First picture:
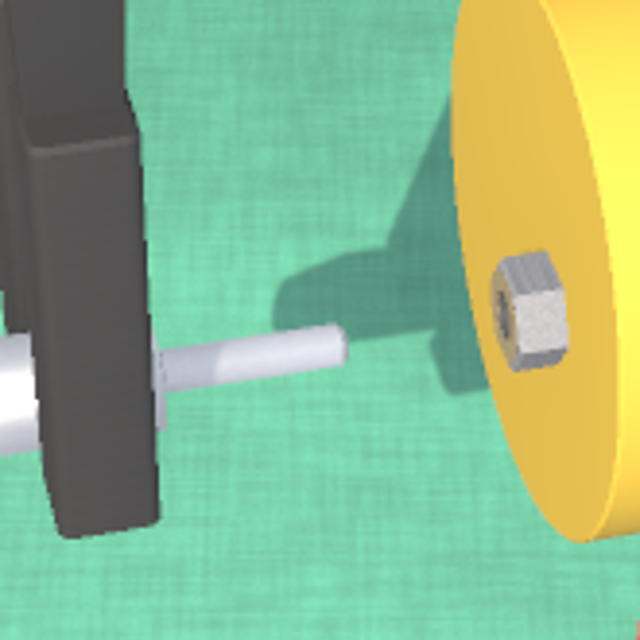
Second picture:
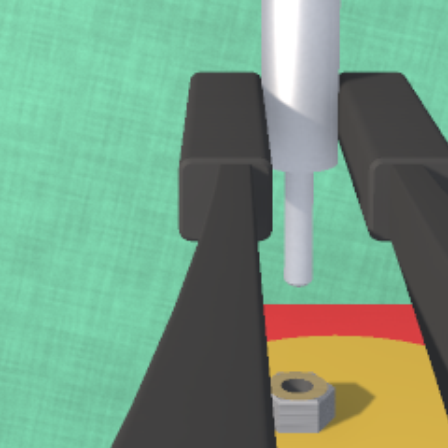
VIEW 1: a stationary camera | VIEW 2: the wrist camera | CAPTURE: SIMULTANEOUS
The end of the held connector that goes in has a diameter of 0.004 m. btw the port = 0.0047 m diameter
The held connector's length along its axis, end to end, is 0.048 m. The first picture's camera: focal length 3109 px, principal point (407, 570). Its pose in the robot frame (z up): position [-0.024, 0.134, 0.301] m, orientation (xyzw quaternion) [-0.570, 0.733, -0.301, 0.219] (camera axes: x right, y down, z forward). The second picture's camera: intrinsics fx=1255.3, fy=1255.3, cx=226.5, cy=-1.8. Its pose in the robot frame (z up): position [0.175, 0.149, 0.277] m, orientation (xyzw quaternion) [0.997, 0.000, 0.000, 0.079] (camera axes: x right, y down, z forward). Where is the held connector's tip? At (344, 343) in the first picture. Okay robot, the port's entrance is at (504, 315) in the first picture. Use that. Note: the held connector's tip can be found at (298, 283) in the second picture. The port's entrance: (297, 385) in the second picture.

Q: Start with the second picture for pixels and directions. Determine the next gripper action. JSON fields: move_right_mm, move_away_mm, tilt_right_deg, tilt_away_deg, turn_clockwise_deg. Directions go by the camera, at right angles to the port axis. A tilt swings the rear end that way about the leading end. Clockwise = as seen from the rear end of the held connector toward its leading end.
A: {"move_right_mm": 0.0, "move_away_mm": -0.3, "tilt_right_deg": 0, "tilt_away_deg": 0, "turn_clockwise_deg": 0}
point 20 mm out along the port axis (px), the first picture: (296, 348)
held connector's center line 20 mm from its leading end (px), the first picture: (133, 376)
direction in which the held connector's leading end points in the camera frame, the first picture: [0.97, -0.16, 0.20]
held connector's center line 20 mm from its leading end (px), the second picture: (299, 147)
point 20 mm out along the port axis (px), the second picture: (298, 253)
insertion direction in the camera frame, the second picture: [0.00, 0.99, 0.16]
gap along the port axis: 15.4 mm
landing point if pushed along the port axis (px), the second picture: (297, 384)
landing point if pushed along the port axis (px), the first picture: (504, 318)
